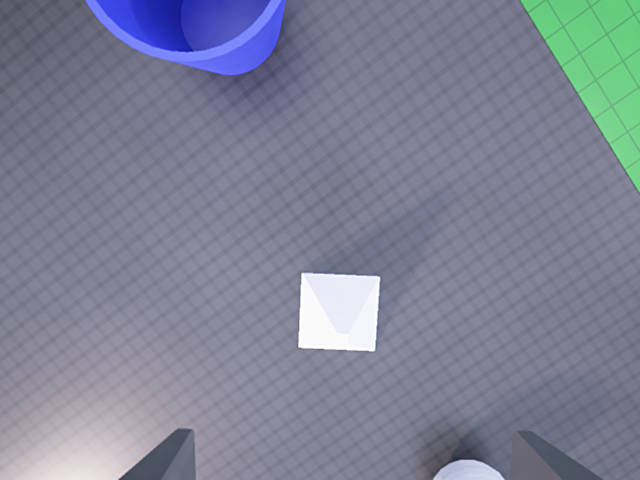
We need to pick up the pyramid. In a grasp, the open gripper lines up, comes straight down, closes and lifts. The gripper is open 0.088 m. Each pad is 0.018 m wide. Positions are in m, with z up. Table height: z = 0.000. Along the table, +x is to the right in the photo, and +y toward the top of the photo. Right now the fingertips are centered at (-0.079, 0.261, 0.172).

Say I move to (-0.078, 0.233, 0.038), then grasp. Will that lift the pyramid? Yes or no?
No

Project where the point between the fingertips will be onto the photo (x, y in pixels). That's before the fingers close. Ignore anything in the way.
(338, 358)
